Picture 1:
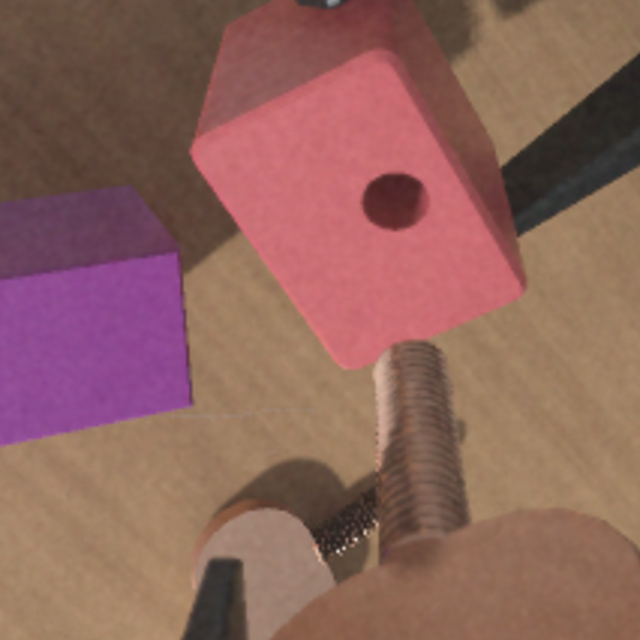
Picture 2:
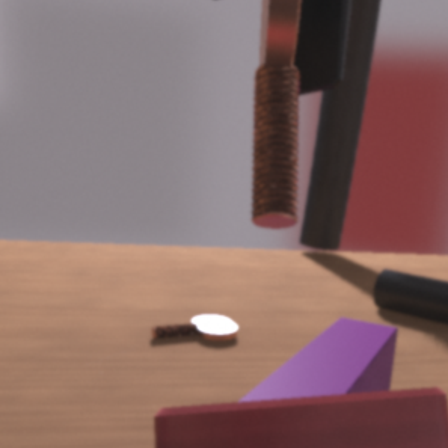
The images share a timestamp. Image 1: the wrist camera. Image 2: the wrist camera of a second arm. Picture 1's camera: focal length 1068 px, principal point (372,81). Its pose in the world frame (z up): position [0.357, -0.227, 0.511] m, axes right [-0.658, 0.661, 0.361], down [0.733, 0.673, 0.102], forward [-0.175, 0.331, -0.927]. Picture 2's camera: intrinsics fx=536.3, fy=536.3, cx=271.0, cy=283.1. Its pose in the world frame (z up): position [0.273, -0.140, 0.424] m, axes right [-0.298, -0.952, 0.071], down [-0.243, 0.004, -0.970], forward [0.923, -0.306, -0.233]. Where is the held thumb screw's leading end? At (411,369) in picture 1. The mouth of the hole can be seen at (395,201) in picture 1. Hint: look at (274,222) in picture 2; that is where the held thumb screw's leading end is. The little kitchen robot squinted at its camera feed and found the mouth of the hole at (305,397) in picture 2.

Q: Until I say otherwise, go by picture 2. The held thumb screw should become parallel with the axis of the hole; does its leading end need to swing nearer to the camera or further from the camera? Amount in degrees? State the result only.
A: 2° nearer

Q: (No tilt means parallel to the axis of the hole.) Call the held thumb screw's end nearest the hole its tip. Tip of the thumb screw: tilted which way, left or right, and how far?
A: 5° to the left

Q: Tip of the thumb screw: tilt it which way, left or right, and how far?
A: 5° to the right

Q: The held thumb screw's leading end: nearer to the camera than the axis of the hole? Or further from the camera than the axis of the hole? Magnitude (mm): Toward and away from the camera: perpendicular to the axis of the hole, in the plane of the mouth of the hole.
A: 0 mm
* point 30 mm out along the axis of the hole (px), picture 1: (406,359)
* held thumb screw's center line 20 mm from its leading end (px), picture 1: (423,508)
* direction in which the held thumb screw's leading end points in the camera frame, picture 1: [-0.01, -0.34, 0.94]
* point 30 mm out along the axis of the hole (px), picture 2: (289,212)
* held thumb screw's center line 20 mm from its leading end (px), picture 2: (276,111)
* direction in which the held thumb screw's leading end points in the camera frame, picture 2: [-0.02, 0.98, -0.18]
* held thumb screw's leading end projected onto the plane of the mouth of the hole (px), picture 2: (288,398)
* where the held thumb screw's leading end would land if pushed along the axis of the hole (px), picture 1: (400,218)
